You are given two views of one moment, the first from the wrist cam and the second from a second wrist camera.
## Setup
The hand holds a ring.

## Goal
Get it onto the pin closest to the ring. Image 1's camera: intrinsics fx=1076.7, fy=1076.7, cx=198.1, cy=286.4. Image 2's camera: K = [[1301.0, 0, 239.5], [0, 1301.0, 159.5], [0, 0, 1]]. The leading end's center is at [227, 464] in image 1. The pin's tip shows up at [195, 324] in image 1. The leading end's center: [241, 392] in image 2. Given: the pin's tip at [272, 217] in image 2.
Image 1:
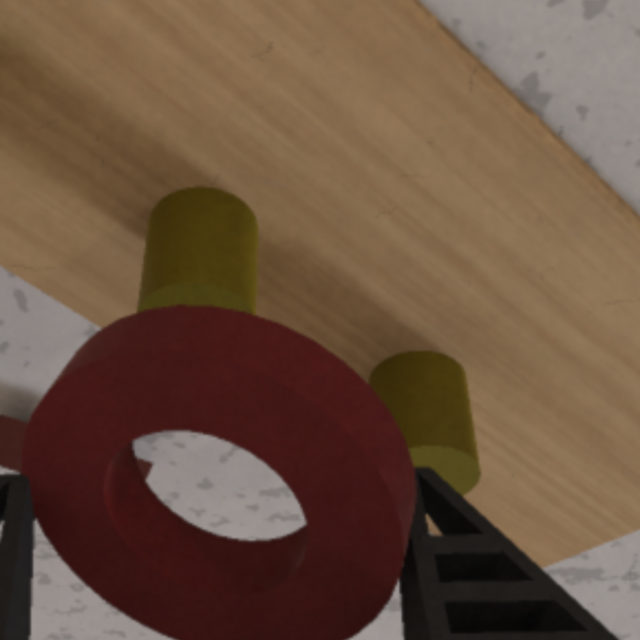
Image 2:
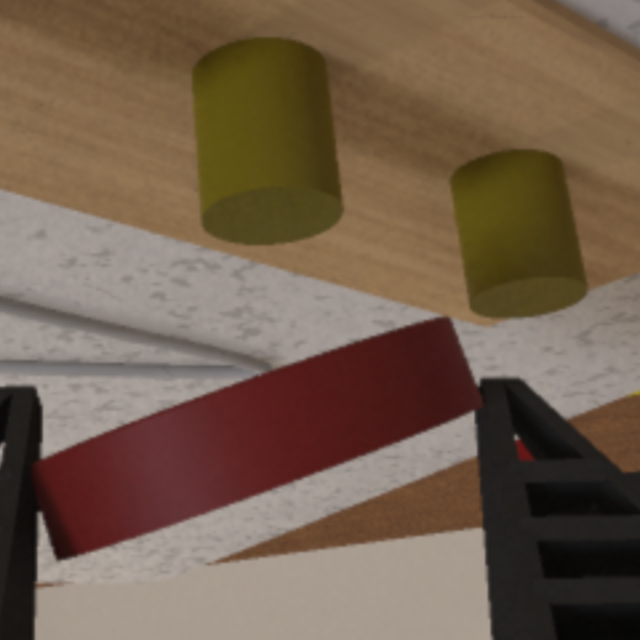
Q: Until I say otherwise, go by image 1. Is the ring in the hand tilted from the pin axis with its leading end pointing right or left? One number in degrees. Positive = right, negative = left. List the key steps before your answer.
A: Leading end at [227, 464]
10 mm back along its center line: [199, 523]
If it were straight, that would be at [224, 540]
The difference has a component of 25.4 px left
At about 9.27 px/mm, that's 25.4 / 9.27 = 2.7 mm
Its tail end leans asin(2.7 / 10) = 16° that way, so its leading end points right
Final answer: +16
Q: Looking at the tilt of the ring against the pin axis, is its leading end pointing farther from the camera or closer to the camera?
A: farther
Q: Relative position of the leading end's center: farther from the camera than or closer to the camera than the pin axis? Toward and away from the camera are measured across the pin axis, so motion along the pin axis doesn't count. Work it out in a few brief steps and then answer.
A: Image 1: leading end at [227, 464], pin at [195, 324]
Image 2: leading end at [241, 392], pin at [272, 217]
Let g be the gap along the axis, d the offset away from image 1's camera, and s the offset to the right in image 1
s ≈ 4.8 mm
In image 1 it looks 15.7 mm out along the axis: 0.74 g + 0.67 d - 0.02 s = 15.7
In image 2 it looks 16.7 mm out along the axis: 0.92 g - 0.4 d - 0.04 s = 16.7
Solving: g = 19.3 mm, d = 2.2 mm
Final answer: farther
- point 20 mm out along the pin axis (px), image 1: [185, 455]
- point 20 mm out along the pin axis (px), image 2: [288, 401]
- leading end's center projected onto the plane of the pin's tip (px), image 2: [227, 211]
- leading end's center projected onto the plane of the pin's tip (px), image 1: [232, 337]
